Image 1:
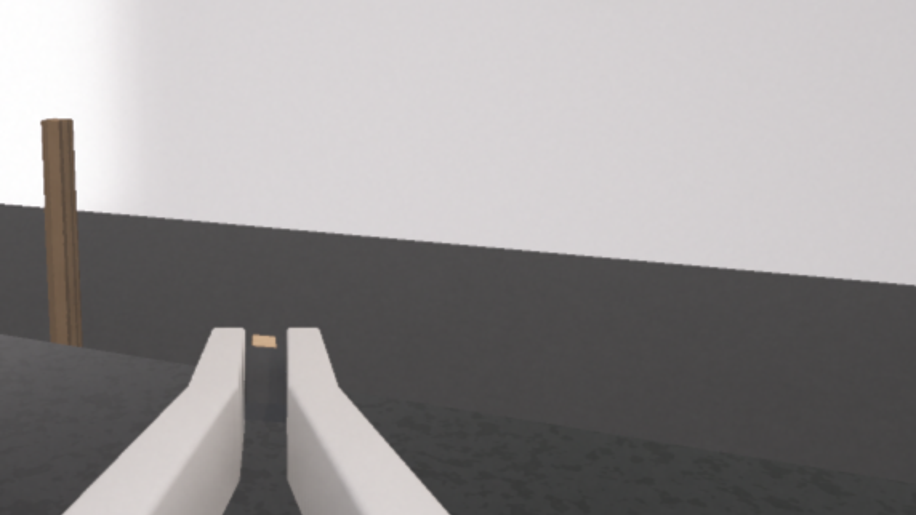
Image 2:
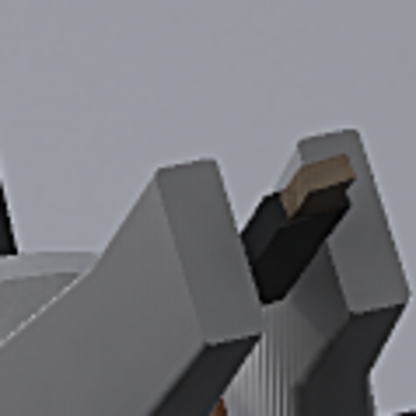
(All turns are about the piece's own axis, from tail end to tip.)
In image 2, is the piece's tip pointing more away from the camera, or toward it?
Toward

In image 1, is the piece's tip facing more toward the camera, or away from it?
Away

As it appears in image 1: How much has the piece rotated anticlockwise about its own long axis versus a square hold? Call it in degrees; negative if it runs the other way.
-6

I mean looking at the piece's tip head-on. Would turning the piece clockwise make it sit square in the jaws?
Yes
